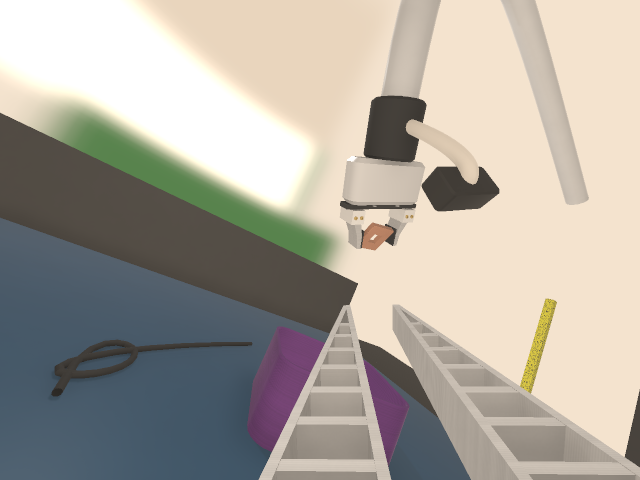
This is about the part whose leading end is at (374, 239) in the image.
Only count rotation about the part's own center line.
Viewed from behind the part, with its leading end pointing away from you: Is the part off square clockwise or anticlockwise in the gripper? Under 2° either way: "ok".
Anticlockwise

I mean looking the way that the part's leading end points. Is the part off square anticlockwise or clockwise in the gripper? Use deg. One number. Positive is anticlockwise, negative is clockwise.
18

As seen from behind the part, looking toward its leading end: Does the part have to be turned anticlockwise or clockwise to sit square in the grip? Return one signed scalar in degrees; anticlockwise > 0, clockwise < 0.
-18
